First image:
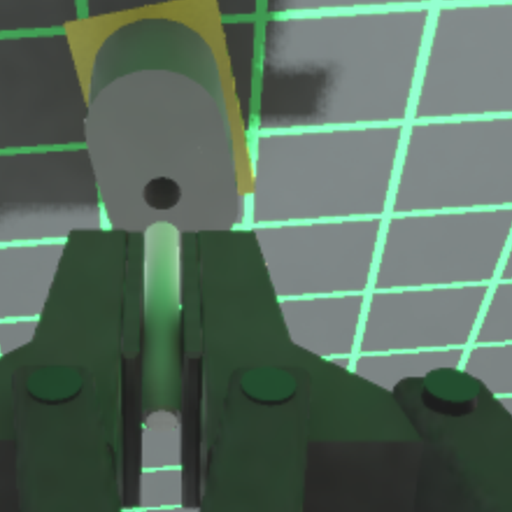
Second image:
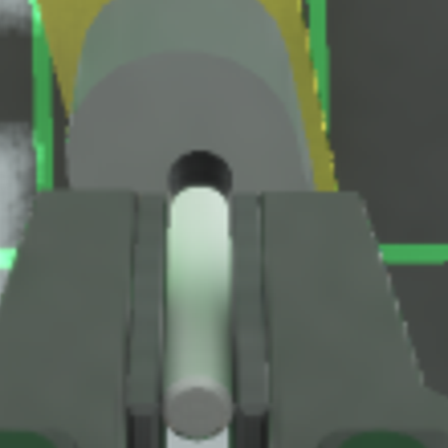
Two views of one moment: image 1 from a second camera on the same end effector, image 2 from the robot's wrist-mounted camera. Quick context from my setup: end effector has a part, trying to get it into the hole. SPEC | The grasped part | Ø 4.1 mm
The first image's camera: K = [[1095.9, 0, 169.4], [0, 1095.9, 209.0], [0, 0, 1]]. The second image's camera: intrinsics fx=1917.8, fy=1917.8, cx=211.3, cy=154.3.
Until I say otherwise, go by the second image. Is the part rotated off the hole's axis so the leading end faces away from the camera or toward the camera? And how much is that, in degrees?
Away, 5°
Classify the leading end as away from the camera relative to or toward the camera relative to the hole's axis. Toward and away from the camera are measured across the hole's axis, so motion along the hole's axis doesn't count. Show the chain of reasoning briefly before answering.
The second image: leading end at [199, 210], hole at [200, 180]
The first image: leading end at [161, 232], hole at [161, 193]
Let g be the gap along the axis, d the offset away from the second image's camera, and s the offset to the right in the second image
s ≈ 0.0 mm
In the second image it looks 2.2 mm out along the axis: 0.44 g + 0.9 d = 2.2
In the first image it looks 4.9 mm out along the axis: 0.51 g - 0.86 d = 4.9
Solving: g = 7.5 mm, d = -1.2 mm
=> Toward
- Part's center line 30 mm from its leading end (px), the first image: [161, 413]
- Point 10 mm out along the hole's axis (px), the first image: [161, 235]
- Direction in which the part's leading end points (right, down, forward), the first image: [-0.01, -0.60, 0.80]
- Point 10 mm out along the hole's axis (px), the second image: [199, 242]
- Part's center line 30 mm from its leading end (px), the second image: [197, 403]
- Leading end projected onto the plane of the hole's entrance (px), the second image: [199, 165]
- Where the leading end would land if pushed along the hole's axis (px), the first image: [162, 201]
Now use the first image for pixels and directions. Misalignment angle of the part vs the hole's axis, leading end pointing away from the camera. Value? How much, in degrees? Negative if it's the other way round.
-5
